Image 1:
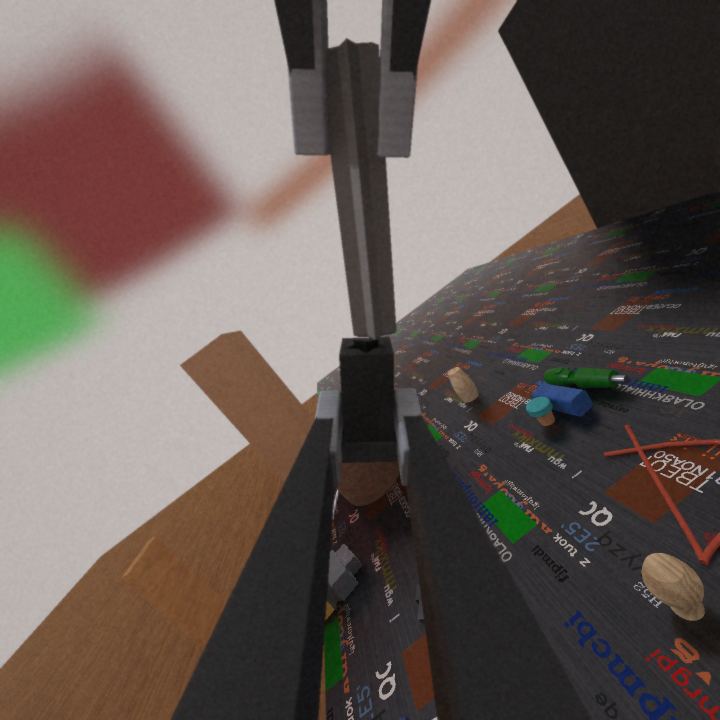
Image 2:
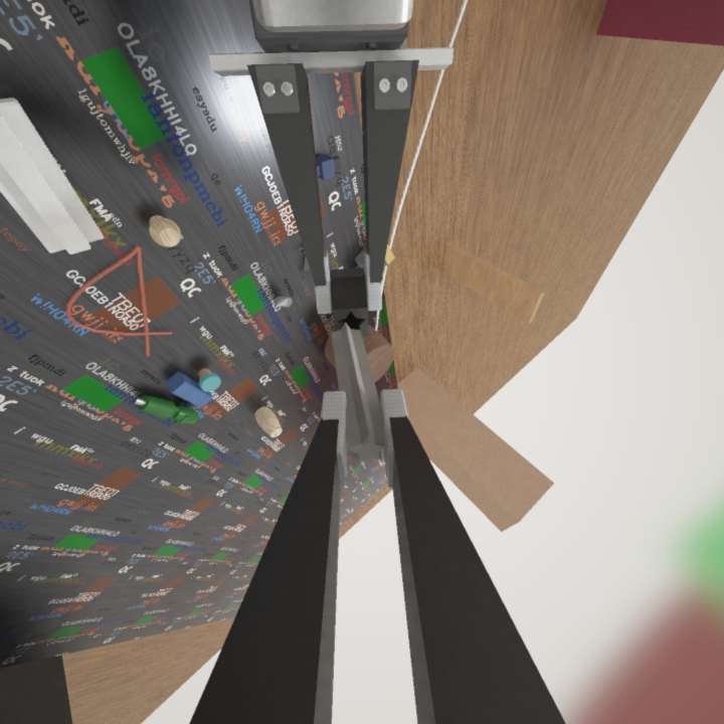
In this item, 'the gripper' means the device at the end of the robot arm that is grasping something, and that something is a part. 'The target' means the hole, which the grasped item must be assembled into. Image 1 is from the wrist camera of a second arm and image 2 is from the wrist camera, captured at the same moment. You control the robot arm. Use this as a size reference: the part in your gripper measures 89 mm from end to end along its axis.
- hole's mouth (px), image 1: (366, 345)
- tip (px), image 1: (375, 333)
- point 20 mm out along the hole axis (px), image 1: (364, 295)
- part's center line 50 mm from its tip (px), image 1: (362, 198)
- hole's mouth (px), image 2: (351, 323)
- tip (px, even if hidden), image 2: (345, 334)
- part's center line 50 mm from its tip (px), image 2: (356, 387)
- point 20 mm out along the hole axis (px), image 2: (353, 344)
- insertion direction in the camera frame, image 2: [-0.08, -0.68, 0.73]
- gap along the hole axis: 3.4 mm
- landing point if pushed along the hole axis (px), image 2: (345, 331)
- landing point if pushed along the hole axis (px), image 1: (375, 341)

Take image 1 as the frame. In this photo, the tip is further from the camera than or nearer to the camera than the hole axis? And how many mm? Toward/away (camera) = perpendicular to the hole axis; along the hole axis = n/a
further, 5.3 mm

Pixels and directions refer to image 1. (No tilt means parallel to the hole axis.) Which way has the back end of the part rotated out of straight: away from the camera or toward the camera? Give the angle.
Toward the camera, 4.9°

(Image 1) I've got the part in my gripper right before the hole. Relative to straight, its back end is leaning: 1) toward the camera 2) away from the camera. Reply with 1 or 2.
1

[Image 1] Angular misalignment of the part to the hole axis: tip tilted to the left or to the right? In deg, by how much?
right, 4.1°

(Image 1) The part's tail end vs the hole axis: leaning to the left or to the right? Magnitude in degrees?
left, 4.1°

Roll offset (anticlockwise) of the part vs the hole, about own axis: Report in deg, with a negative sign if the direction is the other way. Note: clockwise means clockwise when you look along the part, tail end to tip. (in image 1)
-1.7

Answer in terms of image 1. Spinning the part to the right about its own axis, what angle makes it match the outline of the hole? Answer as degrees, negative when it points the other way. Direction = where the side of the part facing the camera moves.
1.7

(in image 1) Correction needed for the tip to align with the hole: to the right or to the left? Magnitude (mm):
left, 3.8 mm

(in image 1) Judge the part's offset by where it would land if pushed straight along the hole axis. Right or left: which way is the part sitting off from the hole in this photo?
right

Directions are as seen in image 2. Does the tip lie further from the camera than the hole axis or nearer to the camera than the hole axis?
further

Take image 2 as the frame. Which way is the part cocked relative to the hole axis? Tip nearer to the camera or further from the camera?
further

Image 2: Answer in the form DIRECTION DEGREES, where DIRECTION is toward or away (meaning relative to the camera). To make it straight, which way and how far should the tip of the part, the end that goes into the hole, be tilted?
toward 4.8
